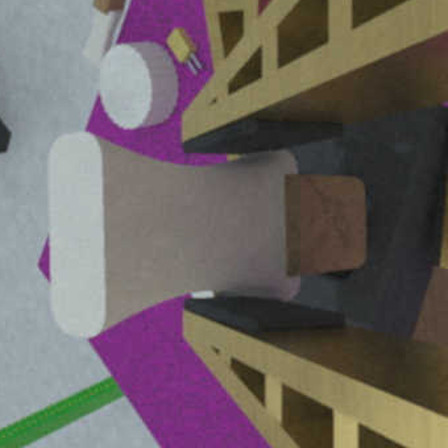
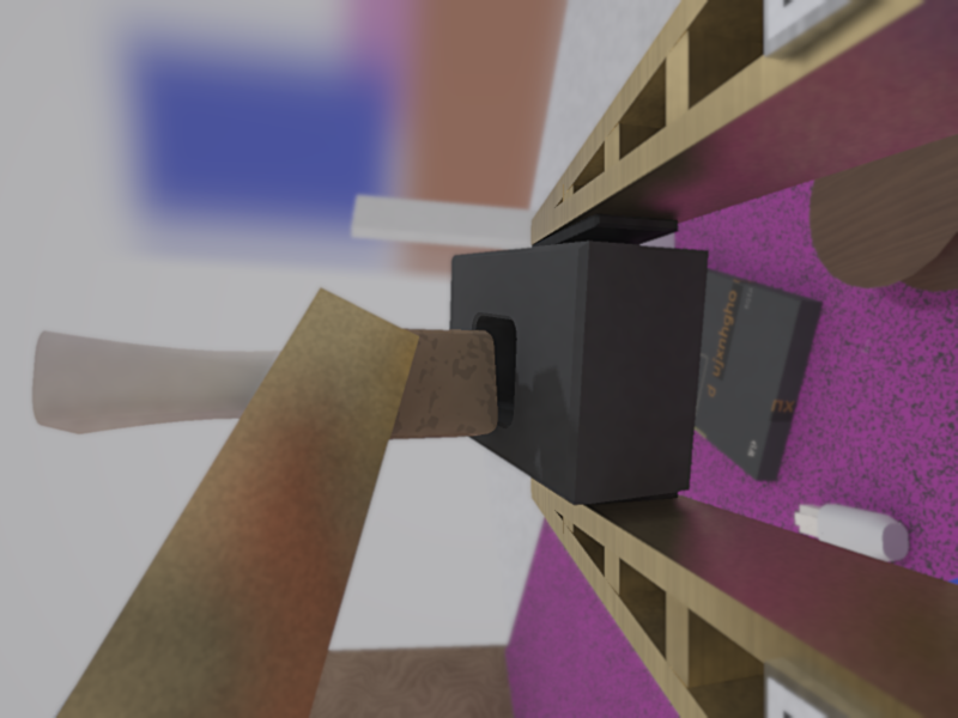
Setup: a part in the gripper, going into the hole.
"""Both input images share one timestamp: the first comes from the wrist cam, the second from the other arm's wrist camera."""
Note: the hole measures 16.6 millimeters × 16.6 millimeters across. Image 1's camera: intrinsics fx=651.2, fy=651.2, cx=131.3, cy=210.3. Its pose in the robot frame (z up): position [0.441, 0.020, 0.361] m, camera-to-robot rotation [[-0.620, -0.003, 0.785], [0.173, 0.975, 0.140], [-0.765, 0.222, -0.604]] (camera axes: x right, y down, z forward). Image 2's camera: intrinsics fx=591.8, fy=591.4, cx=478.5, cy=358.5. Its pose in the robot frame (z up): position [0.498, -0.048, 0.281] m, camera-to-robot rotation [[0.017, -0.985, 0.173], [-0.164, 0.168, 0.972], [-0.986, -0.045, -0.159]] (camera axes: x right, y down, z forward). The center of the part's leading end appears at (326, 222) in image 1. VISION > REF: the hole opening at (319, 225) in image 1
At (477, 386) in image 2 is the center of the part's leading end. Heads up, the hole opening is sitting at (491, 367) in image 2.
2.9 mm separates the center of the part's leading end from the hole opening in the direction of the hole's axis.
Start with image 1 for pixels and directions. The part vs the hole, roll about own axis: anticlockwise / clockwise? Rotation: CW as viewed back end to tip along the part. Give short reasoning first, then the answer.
Across its tip, its midline runs from (325, 180) to (327, 264)
Matched to the hole, that would run from (336, 181) to (316, 261)
So it's rolled about 17° anticlockwise
Answer: Anticlockwise
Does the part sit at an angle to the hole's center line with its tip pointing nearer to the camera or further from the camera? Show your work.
If it were straight, the part would be seen about 29° from end-on
It's seen about 31° from end-on
Its back end leans 31 - 29 = 2° further from the camera, so its tip points nearer to the camera
Answer: Nearer
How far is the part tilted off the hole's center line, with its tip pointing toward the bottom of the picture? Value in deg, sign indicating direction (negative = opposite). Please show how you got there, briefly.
Tip at (326, 222)
50 mm back along its center line: (110, 232)
If it were straight, that would be at (120, 222)
The difference has a component of 10.2 px toward the bottom of the picture
At about 8.02 px/mm, that's 10.2 / 8.02 = 1.3 mm
Its back end leans asin(1.3 / 50) = 1° that way, so its tip points toward the top of the picture
Answer: -1
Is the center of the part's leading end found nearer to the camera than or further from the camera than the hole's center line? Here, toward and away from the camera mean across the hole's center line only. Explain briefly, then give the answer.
Image 1: tip at (326, 222), hole at (319, 225)
Image 2: tip at (477, 386), hole at (491, 367)
Let g be the gap along the axis, d the offset away from image 1's camera, and s the offset downward in image 1
s ≈ -0.6 mm
In image 1 it looks -1.2 mm out along the axis: 0.5 g + 0.87 d = -1.2
In image 2 it looks 2.2 mm out along the axis: 0.91 g + 0.06 d + 0.41 s = 2.2
Solving: g = 2.9 mm, d = -3.0 mm
Answer: Nearer
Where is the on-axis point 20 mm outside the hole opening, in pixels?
(255, 226)
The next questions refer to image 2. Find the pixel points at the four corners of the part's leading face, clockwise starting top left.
(459, 349), (492, 330), (498, 429), (463, 435)
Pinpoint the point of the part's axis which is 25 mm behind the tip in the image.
(316, 386)
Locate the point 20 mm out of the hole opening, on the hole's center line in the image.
(369, 370)
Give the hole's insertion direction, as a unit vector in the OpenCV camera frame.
[0.92, -0.02, 0.40]
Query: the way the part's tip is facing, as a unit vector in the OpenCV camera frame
[0.93, 0.01, 0.37]
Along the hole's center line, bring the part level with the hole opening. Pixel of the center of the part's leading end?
(494, 385)
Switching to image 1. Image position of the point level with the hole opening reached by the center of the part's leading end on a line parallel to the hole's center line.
(334, 222)
